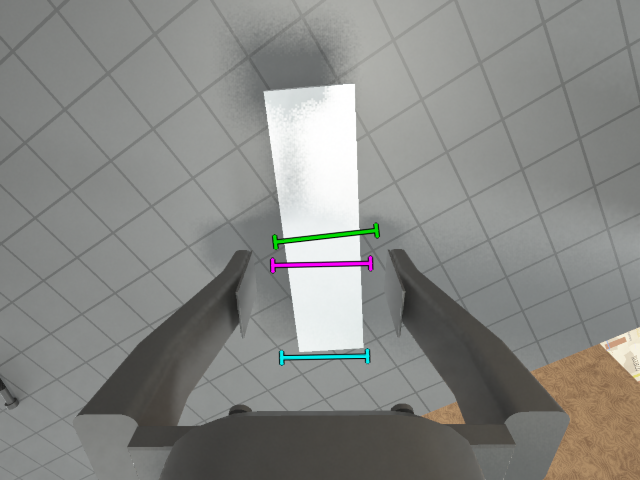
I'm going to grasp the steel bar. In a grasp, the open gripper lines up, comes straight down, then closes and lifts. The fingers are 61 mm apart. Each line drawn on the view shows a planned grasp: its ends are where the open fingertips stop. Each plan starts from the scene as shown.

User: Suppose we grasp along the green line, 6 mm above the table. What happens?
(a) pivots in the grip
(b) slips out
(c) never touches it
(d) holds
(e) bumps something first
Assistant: d

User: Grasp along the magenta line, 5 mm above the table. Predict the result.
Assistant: It's held firmly, and lifts cleanly.

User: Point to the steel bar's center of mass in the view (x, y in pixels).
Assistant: [321, 237]
